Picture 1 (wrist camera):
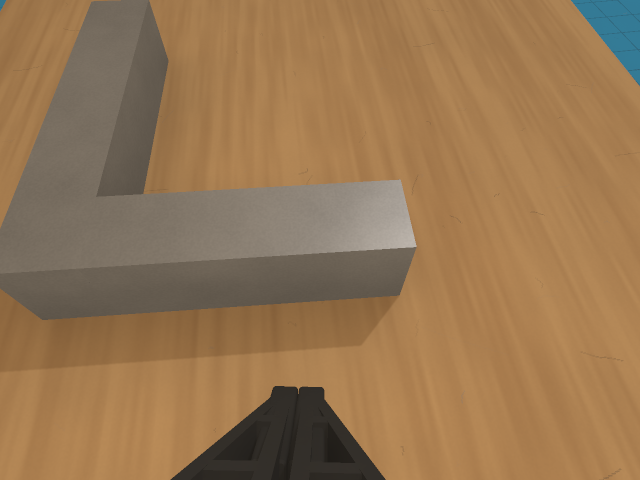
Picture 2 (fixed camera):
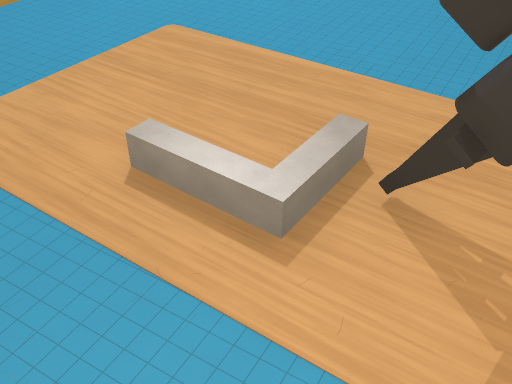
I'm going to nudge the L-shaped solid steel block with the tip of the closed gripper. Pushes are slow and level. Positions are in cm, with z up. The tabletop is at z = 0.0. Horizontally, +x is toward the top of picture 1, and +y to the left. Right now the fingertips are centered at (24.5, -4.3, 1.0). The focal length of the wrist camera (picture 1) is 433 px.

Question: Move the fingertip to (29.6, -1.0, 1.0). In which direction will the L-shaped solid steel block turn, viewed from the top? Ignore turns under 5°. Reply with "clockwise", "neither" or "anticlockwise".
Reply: neither

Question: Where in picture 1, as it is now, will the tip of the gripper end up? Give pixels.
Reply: (209, 253)

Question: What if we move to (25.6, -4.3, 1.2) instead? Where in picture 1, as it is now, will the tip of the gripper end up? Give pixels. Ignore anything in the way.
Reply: (298, 366)
